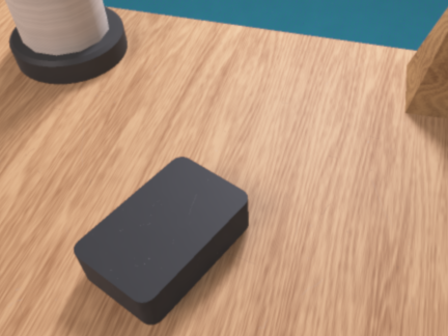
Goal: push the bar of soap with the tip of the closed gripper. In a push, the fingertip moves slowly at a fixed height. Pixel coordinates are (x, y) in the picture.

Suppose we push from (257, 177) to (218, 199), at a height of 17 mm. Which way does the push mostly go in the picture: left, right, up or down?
left

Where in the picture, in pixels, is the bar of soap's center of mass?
(167, 234)

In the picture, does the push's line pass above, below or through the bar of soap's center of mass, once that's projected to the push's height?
Through it

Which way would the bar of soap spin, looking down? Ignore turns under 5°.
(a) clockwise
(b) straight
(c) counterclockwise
b
